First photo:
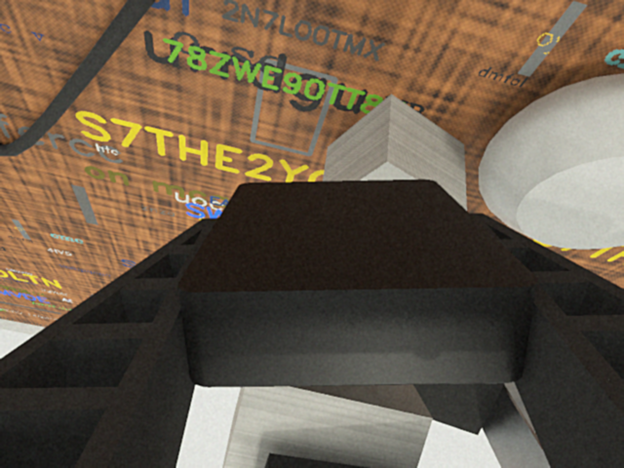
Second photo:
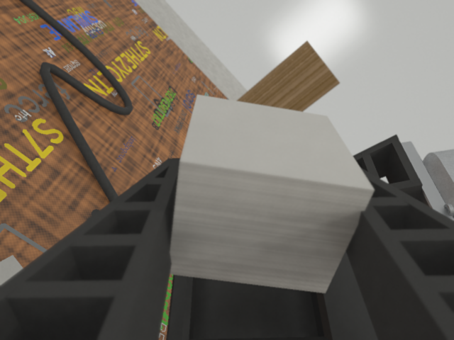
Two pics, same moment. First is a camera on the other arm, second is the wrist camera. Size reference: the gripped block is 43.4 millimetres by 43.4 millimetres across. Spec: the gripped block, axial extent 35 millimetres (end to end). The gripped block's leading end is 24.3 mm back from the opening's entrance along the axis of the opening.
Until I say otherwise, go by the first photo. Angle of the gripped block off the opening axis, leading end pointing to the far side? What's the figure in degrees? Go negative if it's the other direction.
13

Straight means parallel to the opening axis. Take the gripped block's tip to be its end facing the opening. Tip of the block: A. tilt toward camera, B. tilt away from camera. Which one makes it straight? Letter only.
A

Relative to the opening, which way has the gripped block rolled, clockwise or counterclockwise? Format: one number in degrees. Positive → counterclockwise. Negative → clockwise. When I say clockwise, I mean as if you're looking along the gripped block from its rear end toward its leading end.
-2

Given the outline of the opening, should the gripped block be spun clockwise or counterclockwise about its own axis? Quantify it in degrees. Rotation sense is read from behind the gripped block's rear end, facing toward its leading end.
counterclockwise, 2 degrees

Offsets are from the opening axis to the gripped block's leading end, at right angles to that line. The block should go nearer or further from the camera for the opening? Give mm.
Nearer, 2.3 mm.

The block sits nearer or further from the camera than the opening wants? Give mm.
Further, 2.3 mm.

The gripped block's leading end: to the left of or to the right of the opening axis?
left

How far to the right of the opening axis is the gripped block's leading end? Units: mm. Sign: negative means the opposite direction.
-2.8

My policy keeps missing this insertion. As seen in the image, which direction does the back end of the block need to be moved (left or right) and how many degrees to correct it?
Right, 15 degrees

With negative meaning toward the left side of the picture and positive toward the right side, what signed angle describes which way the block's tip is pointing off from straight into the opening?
+15°
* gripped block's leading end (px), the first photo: [332, 358]
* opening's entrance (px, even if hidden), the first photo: [343, 281]
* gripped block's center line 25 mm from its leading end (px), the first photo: [309, 442]
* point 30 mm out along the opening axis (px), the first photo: [343, 381]
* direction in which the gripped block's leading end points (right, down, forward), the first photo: [0.25, -0.96, -0.13]
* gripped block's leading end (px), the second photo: [245, 230]
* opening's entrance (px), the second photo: [252, 271]
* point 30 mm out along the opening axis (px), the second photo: [253, 227]
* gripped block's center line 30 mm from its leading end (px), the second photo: [265, 149]
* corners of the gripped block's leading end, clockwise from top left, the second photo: [186, 183], [298, 199], [325, 293], [167, 273]
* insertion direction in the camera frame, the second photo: [0.05, 0.68, 0.73]
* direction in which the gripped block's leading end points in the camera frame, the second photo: [-0.16, 0.84, 0.51]
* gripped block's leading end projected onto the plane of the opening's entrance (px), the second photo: [245, 265]
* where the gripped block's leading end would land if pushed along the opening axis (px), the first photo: [332, 277]

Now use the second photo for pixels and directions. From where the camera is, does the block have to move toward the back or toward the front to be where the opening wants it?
front
